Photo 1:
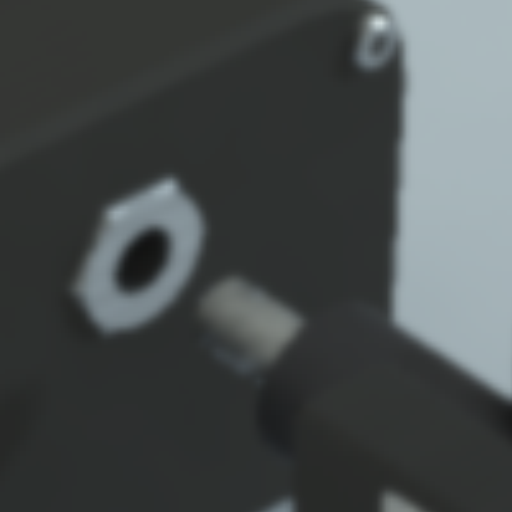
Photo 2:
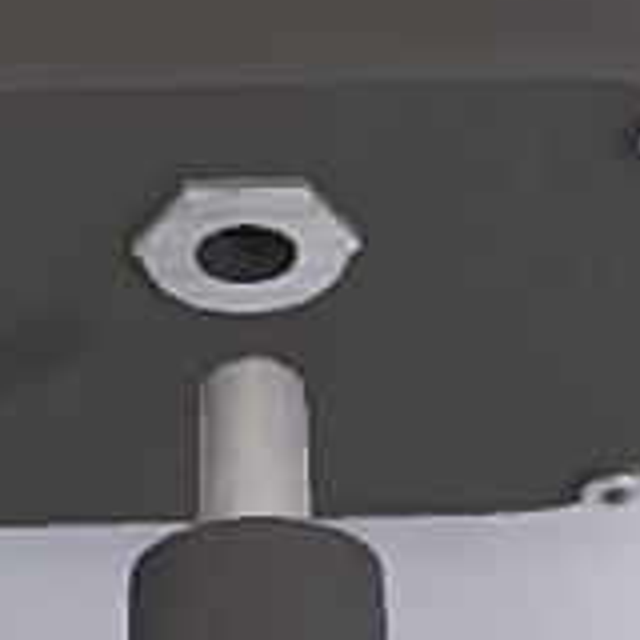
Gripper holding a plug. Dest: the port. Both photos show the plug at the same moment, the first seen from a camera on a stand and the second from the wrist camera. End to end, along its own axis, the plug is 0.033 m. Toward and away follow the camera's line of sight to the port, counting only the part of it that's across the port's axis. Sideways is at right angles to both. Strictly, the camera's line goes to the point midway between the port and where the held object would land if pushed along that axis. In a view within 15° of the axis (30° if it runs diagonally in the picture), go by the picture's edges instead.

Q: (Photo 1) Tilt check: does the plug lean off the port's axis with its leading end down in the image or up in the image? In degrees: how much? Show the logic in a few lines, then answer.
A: Leading end at (214, 307)
10 mm back along its center line: (311, 373)
If it were straight, that would be at (311, 373)
The difference has a component of 0.0 px up in the image
At about 14.19 px/mm, that's 0.0 / 14.19 = 0.0 mm
Its back end leans asin(0.0 / 10) = 0° that way
So: 0°
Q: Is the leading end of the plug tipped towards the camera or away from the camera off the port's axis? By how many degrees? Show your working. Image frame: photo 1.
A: If it were straight, the plug would be seen about 55° from end-on
It's seen about 55° from end-on
Its back end leans 55 - 55 = 0°
So: 0°
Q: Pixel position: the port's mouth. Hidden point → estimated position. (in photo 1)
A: (142, 260)
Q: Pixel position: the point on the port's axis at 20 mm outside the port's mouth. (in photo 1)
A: (335, 390)
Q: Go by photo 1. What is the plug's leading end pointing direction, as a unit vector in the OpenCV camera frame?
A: [-0.57, -0.41, 0.72]
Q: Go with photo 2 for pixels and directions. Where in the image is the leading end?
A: (251, 376)
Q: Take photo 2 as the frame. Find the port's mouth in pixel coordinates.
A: (246, 254)
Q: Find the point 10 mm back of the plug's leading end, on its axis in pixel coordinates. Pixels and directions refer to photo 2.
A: (256, 560)
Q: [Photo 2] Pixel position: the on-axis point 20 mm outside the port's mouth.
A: (255, 609)
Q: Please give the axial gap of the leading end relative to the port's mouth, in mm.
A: 7.5 mm
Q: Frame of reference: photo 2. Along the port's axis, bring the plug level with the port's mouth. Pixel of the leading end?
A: (248, 254)
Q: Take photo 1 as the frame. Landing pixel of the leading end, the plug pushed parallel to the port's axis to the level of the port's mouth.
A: (143, 259)
